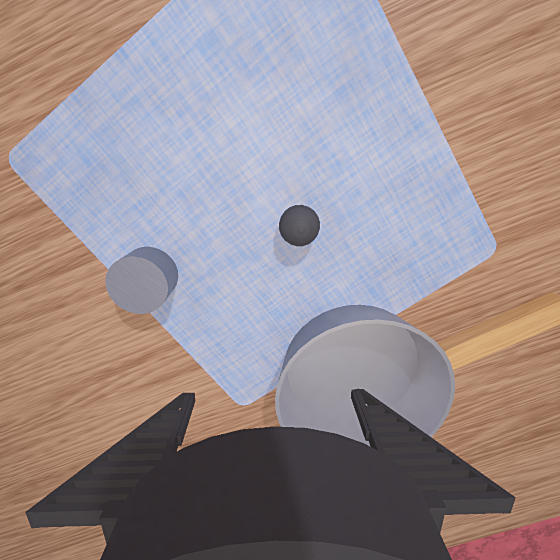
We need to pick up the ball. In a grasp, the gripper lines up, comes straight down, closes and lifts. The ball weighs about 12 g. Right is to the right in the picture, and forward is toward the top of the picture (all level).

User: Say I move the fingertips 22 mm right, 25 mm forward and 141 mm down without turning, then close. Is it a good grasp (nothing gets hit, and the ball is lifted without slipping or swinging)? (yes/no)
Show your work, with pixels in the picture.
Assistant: Open fingertips: (256, 256) and (340, 255)
Their height above the table: 21 mm
Way in: clear.
Between the pads: nothing. They close 6 mm to the side of it.
Answer: no

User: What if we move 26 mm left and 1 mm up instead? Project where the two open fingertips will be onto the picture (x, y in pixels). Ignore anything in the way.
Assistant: (136, 398) and (294, 395)

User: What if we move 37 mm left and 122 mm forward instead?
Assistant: (44, 82) and (266, 82)

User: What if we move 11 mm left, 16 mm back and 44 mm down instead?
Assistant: (195, 368) and (313, 366)

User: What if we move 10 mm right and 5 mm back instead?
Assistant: (217, 404) and (371, 400)

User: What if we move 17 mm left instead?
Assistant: (155, 397) and (312, 393)

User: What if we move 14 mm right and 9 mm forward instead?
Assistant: (225, 379) and (383, 376)

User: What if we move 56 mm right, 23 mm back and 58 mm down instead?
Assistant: (306, 362) and (414, 360)
